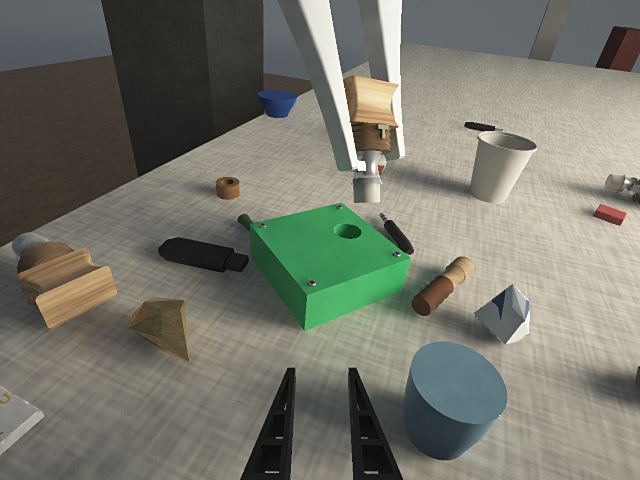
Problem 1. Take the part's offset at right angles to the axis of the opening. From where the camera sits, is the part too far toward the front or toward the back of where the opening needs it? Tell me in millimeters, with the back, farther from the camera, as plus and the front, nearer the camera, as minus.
-7.6 mm
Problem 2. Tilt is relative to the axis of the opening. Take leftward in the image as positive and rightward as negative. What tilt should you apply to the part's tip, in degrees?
10°
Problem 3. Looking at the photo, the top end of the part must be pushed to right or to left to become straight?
right
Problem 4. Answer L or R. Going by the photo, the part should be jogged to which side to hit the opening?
L
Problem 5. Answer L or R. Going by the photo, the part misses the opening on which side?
R
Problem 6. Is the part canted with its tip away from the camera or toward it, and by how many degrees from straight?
Tip toward the camera, 28°
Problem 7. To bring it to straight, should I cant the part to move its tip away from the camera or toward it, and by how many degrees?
Tip away from the camera, 28°
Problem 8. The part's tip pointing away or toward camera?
toward
